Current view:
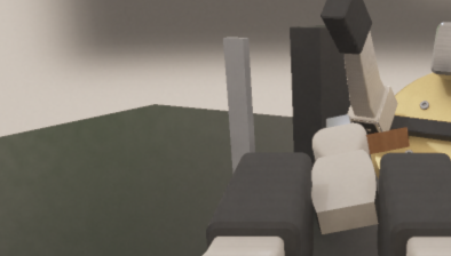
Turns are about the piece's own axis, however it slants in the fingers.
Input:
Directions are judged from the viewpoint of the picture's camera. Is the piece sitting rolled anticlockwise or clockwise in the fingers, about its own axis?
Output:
Anticlockwise

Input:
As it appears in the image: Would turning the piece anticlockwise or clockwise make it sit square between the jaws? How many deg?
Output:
11 degrees clockwise

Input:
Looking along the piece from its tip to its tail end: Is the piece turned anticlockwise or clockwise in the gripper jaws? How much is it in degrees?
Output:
11 degrees clockwise

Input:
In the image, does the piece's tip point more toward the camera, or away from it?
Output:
Away
